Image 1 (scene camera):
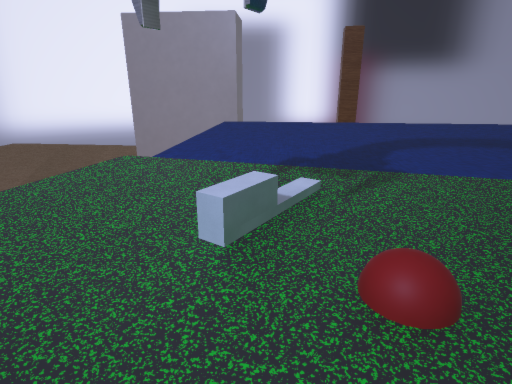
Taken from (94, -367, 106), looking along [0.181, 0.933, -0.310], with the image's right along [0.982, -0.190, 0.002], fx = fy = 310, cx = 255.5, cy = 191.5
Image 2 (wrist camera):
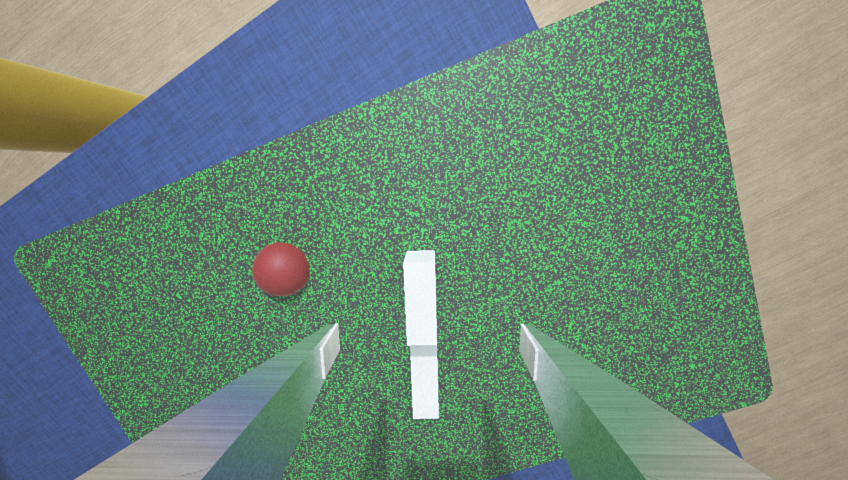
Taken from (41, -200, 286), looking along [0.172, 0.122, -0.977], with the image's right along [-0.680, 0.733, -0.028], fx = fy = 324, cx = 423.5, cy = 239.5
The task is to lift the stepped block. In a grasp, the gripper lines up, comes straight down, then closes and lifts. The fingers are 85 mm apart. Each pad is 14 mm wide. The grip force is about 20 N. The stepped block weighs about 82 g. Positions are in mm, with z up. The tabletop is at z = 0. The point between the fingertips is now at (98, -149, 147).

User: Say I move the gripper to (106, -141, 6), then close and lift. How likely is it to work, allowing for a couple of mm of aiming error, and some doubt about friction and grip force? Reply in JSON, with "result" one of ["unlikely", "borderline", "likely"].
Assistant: {"result": "likely"}

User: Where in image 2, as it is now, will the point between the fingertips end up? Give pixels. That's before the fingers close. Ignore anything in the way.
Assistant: (432, 270)
